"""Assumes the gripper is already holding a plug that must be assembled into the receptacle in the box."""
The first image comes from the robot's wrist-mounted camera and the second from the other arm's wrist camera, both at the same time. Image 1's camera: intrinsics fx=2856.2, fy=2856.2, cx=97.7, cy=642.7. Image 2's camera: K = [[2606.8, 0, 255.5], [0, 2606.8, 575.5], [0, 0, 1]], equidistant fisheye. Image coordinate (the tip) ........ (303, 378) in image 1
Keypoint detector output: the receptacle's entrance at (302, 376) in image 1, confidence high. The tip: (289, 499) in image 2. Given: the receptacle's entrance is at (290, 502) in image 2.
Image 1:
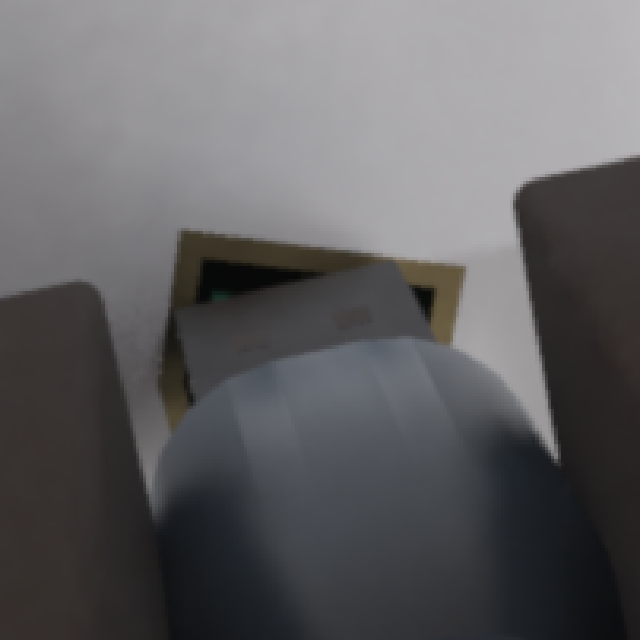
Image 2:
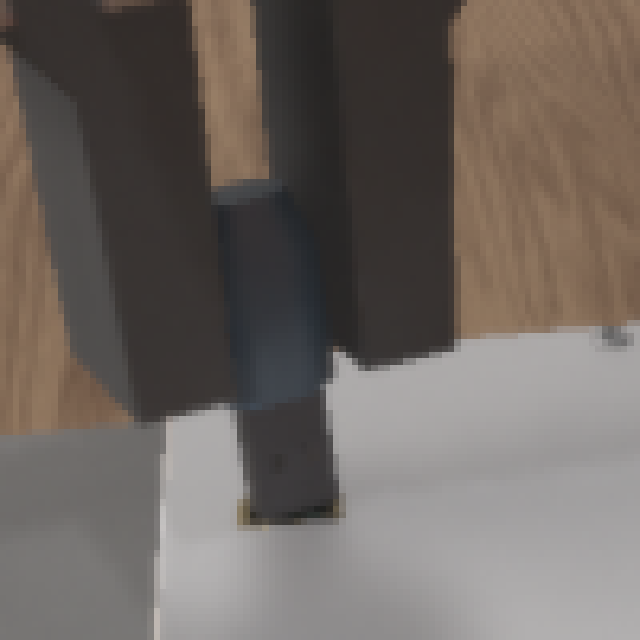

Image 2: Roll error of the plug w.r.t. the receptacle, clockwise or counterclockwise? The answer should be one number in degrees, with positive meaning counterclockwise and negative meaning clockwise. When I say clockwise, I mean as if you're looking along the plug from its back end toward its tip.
+20

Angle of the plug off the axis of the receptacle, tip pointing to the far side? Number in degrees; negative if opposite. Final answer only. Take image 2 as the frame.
-1

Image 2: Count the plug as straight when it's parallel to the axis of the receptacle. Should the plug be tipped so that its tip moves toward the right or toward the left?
Its tip should move toward the left.

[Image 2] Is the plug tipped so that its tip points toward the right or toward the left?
Its tip points toward the right.

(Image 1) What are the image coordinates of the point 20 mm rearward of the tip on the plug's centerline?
(378, 586)

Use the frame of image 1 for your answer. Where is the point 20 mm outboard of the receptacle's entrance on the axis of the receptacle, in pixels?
(346, 566)

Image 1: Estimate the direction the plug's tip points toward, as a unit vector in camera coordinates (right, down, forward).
[-0.04, -0.39, 0.92]

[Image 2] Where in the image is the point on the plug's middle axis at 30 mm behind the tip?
(243, 208)

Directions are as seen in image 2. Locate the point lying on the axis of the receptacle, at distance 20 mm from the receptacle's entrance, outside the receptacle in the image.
(270, 312)

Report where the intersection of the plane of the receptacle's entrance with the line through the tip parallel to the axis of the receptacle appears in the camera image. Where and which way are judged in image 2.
(289, 503)

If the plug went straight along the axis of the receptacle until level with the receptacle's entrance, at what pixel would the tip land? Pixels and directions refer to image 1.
(302, 375)

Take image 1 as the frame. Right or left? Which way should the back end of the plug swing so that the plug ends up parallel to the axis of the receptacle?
left

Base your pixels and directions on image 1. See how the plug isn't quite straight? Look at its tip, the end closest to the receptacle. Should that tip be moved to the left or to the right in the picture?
Right

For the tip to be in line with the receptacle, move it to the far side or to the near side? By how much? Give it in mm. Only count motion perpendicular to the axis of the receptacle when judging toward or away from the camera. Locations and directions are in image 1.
0.0 mm
